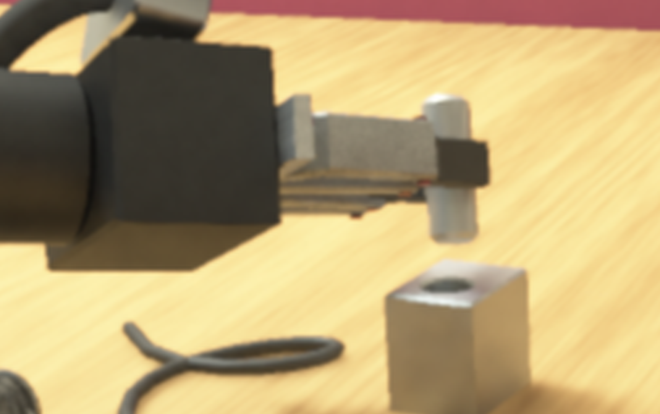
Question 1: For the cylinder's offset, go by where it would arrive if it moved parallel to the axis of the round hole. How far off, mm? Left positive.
-3.1 mm

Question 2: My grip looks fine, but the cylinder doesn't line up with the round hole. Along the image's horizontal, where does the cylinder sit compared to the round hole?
To the right of it.

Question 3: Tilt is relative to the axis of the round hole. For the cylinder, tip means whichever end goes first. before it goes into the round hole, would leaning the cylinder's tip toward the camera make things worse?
yes

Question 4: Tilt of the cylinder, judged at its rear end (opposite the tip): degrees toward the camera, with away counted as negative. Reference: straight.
-26°

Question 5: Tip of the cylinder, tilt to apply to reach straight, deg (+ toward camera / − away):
-26°
